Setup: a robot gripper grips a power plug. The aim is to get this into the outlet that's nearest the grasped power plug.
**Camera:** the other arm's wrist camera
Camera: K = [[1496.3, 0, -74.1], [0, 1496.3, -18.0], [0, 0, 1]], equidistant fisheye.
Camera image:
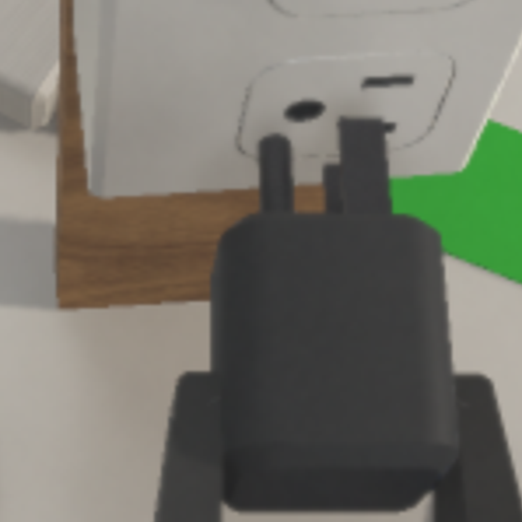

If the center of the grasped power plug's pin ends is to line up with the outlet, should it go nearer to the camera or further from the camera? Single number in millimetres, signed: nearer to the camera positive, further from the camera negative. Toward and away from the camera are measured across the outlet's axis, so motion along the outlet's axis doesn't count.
-2
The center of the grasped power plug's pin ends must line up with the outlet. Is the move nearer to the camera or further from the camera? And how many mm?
Further, 2 mm
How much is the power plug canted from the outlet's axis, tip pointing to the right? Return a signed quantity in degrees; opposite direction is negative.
5.7
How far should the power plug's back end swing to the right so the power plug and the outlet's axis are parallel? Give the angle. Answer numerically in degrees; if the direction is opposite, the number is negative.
5.7
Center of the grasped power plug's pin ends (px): [316, 141]
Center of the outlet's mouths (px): [344, 108]
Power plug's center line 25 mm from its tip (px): [325, 306]
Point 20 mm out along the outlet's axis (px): [369, 234]
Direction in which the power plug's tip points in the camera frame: [0.08, -0.80, 0.59]
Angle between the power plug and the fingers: 0.0°
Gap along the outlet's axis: 5 mm
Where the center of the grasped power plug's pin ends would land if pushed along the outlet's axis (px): [310, 109]
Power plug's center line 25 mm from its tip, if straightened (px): [344, 305]
